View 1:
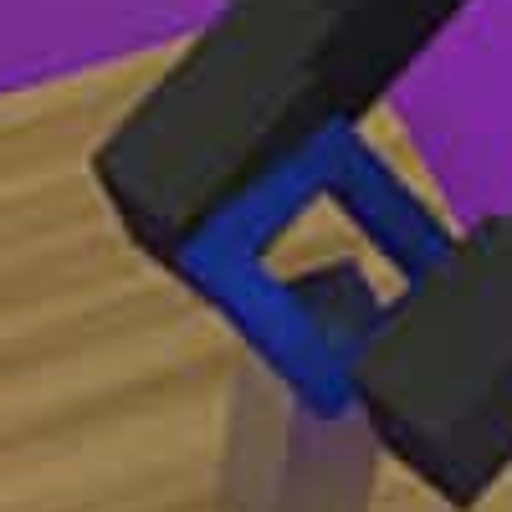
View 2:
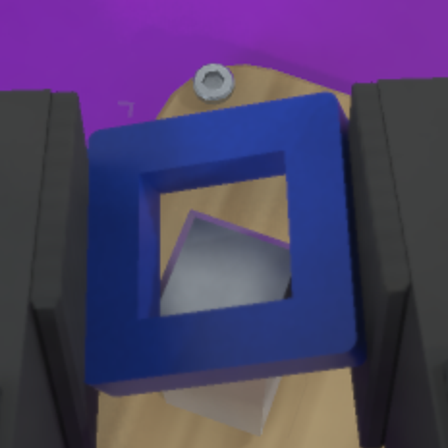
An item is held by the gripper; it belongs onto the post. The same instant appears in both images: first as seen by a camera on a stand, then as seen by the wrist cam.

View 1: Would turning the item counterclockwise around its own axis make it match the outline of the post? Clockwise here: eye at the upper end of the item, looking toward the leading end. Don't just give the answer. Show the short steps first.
Across its leading end, its midline runs from [249, 196] to [401, 360]
Matched to the post, that would run from [284, 177] to [366, 380]
So it's rolled about 23° counterclockwise
=> no
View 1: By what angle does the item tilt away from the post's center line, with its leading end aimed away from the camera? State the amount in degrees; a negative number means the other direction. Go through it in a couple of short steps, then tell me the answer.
Leading end at [325, 278]
10 mm back along its center line: [354, 243]
If it were straight, that would be at [336, 220]
The difference has a component of 17.3 px towards the camera
At about 8.59 px/mm, that's 17.3 / 8.59 = 2.0 mm
Its upper end leans asin(2.0 / 10) = 12° that way, so its leading end points away from the camera
=> 12
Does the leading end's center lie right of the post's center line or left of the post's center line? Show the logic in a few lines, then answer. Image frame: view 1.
Leading end at [325, 278], post at [327, 313]
Gap along the axis ≈ 6.8 mm
Pushed straight on, it lands at [318, 316]
Its miss has a component of 8.8 px left
Scale that way ≈ 10.09 px/mm
Offset = 8.8 / 10.09 = 0.9 mm
=> left
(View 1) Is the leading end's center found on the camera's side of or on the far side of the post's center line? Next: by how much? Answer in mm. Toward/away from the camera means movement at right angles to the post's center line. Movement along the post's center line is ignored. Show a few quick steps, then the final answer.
View 1: leading end at [325, 278], post at [327, 313]
View 2: leading end at [231, 252], post at [227, 285]
Let g be the gap along the axis, d the offset away from view 1's camera, and s the offset to the right in view 1
s ≈ -0.9 mm
In view 1 it looks 3.4 mm out along the axis: 0.56 g + 0.83 d = 3.4
In view 2 it looks 2.7 mm out along the axis: 0.27 g - 0.81 d - 0.52 s = 2.7
Solving: g = 6.8 mm, d = -0.5 mm
=> 0.5 mm to the camera's side
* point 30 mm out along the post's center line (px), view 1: [361, 136]
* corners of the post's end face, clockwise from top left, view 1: [260, 290], [351, 259], [394, 337], [303, 369]
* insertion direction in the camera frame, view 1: [-0.05, 0.47, 0.88]
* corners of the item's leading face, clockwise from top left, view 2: [110, 153], [349, 114], [370, 366], [105, 399]
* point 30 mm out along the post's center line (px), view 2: [221, 159]
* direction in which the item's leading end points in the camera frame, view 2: [0.22, 0.42, 0.88]
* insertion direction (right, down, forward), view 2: [-0.08, 0.40, 0.91]
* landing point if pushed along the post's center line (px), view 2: [231, 275]
